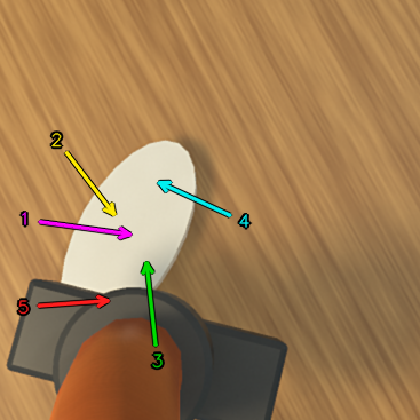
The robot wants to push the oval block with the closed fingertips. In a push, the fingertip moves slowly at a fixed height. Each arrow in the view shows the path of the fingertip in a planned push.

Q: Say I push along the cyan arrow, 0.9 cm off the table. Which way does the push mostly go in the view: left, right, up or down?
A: left

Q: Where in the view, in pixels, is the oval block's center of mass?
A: (130, 235)

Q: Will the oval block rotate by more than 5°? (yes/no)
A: yes
